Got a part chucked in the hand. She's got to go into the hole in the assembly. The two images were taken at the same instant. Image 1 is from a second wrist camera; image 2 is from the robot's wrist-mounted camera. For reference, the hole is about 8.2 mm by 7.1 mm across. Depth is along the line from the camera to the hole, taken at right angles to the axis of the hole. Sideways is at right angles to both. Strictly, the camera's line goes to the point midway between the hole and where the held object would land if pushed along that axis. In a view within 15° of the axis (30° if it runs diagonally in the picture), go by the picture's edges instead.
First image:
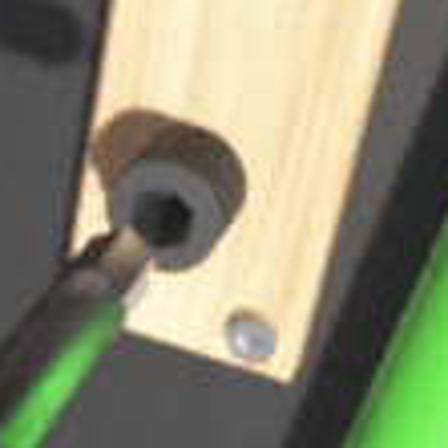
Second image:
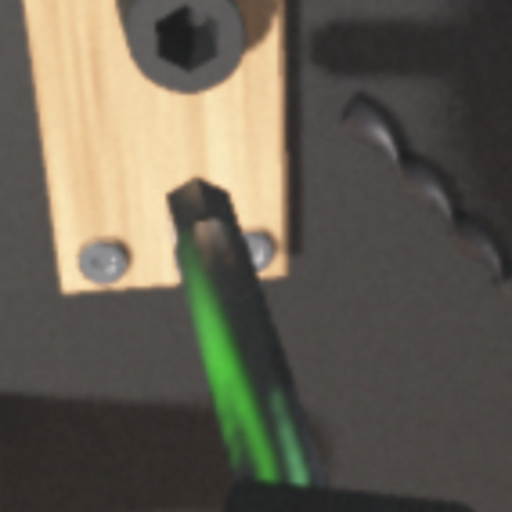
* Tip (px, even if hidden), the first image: [122, 261]
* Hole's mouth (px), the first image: [161, 218]
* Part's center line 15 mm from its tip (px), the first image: [67, 331]
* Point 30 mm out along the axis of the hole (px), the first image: [63, 343]
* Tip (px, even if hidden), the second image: [197, 206]
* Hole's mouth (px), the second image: [187, 39]
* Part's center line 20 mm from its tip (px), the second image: [227, 305]
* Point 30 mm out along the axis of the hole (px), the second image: [230, 161]
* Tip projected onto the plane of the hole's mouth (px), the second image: [165, 104]
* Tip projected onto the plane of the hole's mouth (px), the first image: [199, 162]
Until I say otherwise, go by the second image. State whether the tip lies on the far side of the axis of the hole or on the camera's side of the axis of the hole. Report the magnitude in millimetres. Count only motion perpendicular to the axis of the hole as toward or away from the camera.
6.9 mm to the far side
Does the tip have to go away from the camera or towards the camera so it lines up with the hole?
Towards
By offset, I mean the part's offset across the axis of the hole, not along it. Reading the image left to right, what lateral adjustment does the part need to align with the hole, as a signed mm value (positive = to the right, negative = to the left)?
+4.9 mm
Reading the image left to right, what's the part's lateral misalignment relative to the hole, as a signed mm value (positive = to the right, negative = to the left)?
-4.9 mm
